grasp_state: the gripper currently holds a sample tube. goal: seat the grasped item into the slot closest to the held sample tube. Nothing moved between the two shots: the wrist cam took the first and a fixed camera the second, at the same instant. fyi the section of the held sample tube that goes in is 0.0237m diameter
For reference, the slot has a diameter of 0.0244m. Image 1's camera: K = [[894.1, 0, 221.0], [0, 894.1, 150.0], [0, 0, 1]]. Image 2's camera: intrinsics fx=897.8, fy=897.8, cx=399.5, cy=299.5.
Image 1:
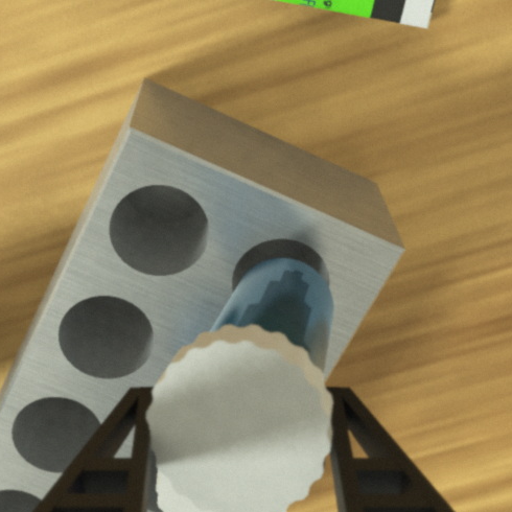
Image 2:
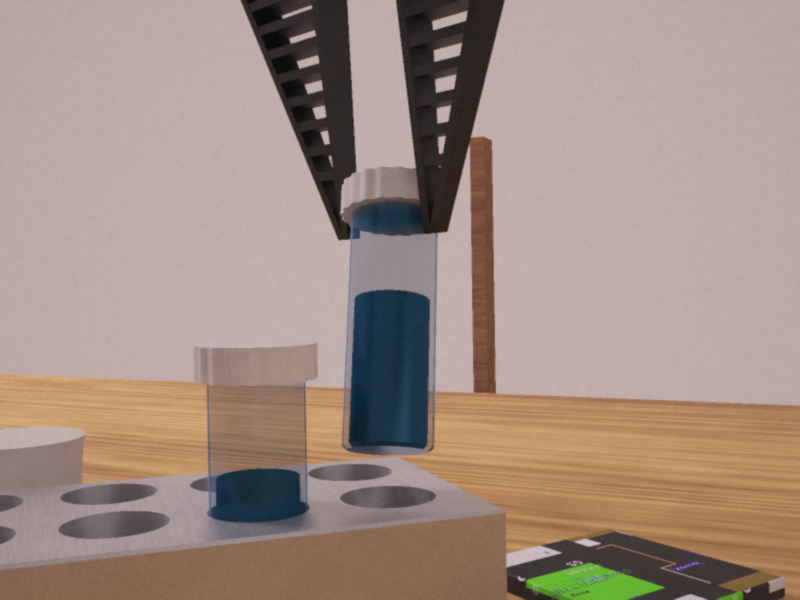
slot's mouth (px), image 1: (280, 283)
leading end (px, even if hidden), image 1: (283, 306)
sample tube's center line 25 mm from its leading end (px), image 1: (271, 338)
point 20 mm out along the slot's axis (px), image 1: (286, 325)
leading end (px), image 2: (387, 451)
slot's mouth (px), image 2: (388, 496)
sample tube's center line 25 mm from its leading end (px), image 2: (390, 354)
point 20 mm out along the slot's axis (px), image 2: (386, 417)
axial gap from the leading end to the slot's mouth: 11.6 mm
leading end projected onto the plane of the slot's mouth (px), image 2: (388, 496)
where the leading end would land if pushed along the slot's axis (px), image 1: (280, 282)

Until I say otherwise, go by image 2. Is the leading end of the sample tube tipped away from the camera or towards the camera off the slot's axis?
towards

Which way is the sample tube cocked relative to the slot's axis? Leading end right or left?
left

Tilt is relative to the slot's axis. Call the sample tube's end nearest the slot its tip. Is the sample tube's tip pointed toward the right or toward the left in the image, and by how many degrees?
Toward the left, 3°

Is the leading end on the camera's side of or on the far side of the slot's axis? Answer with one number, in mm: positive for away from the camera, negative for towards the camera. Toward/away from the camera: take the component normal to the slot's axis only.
0.0
